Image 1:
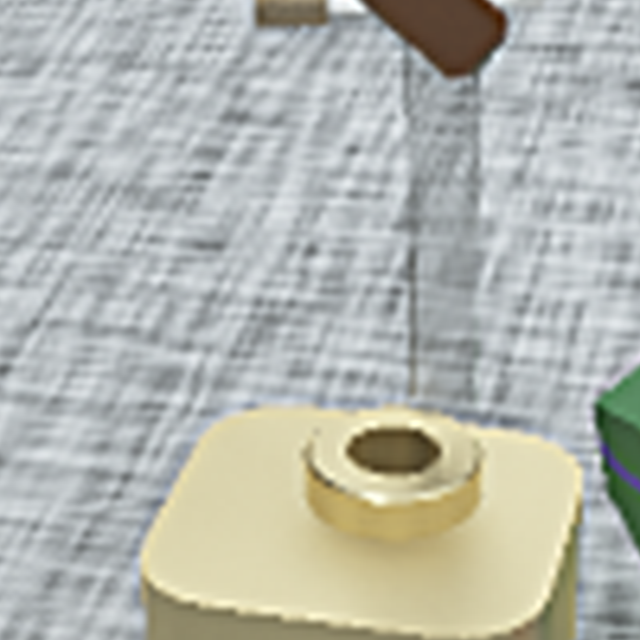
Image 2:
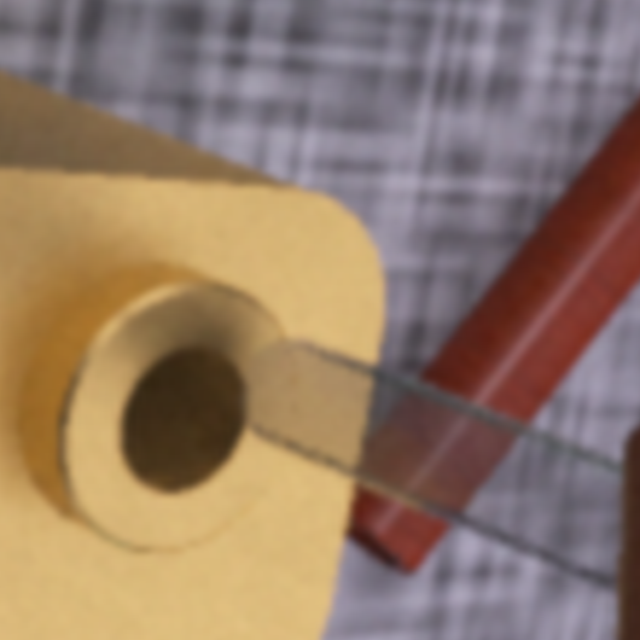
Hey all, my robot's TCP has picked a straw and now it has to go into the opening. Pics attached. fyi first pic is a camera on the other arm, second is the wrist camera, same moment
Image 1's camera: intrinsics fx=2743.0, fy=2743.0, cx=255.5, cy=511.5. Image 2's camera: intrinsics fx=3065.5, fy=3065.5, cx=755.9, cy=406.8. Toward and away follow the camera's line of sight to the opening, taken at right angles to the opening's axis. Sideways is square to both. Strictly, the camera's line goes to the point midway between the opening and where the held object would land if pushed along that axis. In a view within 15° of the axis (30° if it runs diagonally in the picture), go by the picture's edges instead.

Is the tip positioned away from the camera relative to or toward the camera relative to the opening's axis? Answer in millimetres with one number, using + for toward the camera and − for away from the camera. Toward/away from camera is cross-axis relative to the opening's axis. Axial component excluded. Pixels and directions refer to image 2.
-2.8

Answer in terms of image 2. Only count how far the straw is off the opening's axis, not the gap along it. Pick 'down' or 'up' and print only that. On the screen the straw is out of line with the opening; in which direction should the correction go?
down

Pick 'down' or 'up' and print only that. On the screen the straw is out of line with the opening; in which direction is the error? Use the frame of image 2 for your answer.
up

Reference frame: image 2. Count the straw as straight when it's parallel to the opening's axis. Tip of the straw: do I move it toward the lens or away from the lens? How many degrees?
Toward the lens, 2°

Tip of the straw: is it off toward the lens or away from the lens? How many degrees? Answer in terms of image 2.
Away from the lens, 2°

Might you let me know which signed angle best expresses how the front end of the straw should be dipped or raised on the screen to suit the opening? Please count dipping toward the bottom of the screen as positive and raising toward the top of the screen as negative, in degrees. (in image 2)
-2°

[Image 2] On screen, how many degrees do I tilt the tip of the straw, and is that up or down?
2°, up

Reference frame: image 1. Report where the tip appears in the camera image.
(442, 403)

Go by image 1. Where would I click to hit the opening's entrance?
(393, 450)

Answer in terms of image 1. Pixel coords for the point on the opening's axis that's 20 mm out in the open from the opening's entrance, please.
(395, 265)

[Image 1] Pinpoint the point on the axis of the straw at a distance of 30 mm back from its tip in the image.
(441, 110)

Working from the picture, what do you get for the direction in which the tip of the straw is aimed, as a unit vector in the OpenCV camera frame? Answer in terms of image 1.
[0.03, 0.86, 0.50]

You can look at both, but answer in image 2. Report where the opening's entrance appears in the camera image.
(184, 420)

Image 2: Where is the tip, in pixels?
(286, 390)

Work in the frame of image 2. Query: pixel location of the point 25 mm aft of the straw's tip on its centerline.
(551, 499)

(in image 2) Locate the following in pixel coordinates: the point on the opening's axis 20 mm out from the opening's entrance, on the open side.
(388, 520)

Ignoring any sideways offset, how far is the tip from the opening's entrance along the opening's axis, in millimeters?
4.0 mm

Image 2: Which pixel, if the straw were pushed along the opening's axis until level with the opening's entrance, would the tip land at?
(248, 372)

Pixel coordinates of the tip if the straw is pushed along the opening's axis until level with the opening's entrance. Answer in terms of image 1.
(441, 439)

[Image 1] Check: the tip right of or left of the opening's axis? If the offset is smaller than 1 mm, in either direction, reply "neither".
Right

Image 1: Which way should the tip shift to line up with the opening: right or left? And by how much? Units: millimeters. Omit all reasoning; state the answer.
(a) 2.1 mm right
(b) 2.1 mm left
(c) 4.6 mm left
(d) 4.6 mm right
c

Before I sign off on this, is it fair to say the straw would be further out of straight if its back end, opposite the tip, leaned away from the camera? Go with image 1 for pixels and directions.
Yes
